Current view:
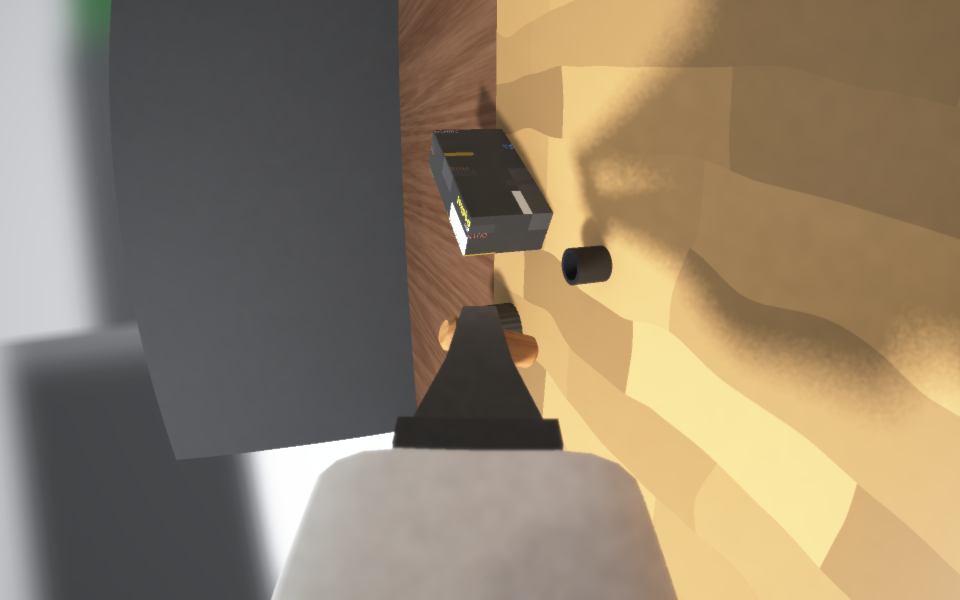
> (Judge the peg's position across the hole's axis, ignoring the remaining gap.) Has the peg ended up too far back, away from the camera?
No

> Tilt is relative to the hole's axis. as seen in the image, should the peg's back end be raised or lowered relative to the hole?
it should be lowered.

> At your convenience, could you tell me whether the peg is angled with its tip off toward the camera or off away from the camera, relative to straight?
Away

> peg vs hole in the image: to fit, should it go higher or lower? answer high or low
high

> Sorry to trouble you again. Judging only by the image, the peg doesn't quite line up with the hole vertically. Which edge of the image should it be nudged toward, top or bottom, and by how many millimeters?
Top, 33.1 mm

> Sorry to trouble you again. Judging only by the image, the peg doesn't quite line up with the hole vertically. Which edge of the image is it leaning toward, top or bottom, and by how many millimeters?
Bottom, 33.1 mm
